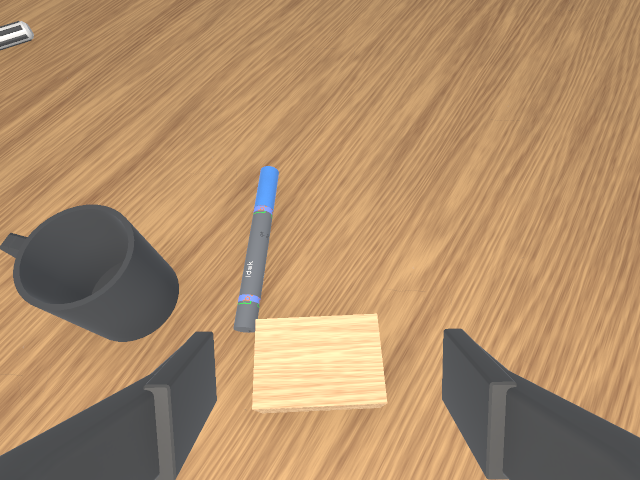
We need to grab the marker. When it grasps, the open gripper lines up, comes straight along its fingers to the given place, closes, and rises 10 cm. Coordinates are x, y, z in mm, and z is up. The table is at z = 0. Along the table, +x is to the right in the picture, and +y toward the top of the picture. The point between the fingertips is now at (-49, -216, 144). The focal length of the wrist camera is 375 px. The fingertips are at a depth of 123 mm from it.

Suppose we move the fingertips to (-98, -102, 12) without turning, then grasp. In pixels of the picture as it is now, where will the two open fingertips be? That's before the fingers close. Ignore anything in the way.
(217, 243) and (311, 242)

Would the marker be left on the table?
No.

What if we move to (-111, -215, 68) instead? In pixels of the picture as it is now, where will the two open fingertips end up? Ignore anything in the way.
(134, 391) and (279, 389)
